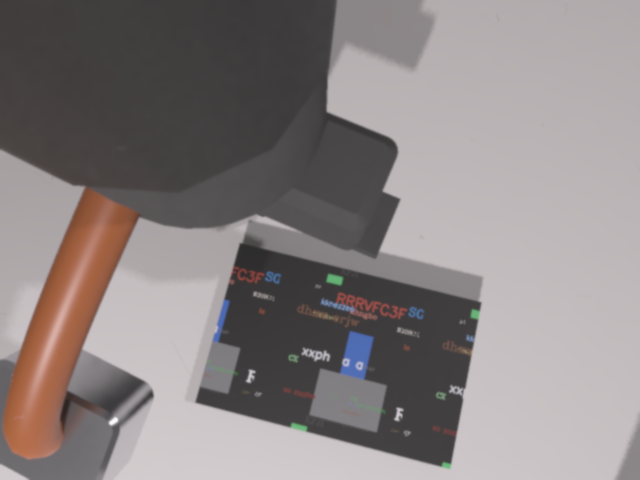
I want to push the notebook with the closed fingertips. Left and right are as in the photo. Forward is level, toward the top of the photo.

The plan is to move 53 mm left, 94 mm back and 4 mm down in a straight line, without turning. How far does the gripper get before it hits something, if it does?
About 18 mm
